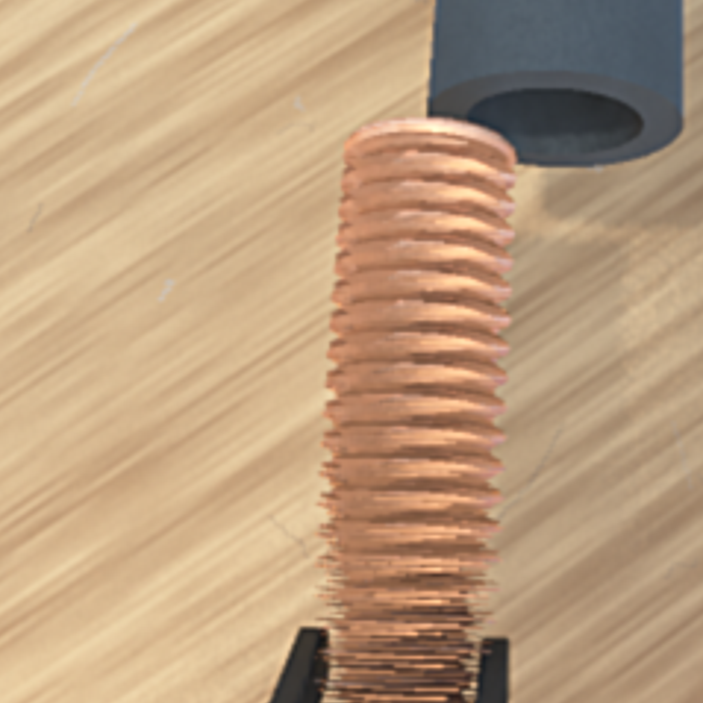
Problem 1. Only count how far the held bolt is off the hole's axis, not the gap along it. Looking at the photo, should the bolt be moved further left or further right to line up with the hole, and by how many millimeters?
Further right, 13.9 mm

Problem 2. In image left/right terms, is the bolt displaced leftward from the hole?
Yes

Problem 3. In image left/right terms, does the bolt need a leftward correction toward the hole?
No

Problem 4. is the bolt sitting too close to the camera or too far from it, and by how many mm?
too close to the camera, 3.7 mm

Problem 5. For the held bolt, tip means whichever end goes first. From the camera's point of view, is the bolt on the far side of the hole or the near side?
The near side
